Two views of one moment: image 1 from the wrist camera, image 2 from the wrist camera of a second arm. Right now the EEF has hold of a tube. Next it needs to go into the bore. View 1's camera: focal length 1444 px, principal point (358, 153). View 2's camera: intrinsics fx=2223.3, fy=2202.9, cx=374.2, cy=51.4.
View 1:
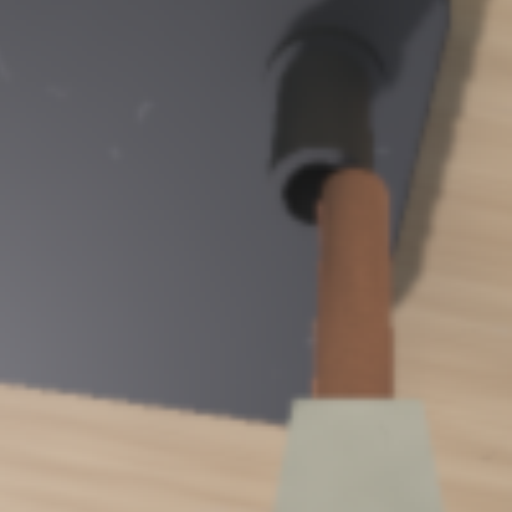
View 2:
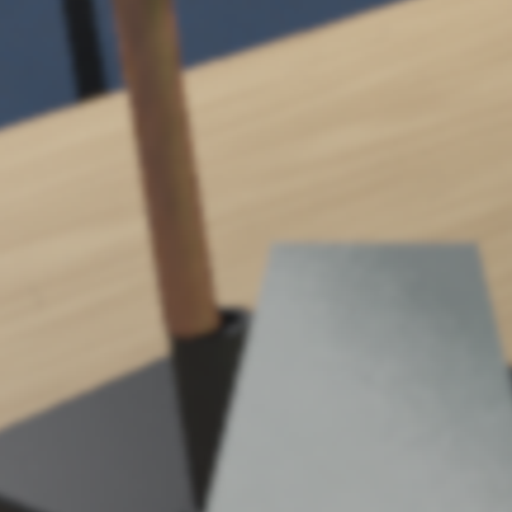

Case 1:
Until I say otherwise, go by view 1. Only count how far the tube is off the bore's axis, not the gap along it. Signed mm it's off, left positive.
-4.3 mm
